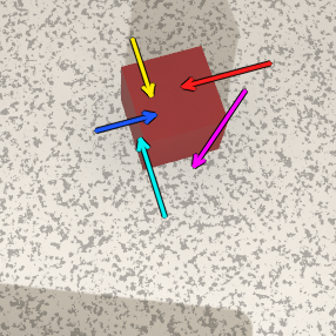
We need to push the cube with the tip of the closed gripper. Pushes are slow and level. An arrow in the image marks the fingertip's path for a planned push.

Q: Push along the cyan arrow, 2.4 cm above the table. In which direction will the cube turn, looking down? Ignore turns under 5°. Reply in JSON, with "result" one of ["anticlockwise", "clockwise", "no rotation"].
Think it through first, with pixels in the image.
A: The push goes from [164, 216] to [140, 139].
In the image, it goes mostly up.
The center of mass is at [171, 109]. Projected to the push's height, it's at [172, 104].
The push's line passes left of the center of mass.
Pushing up, left of the center of mass, turns it clockwise.
Answer: {"result": "clockwise"}
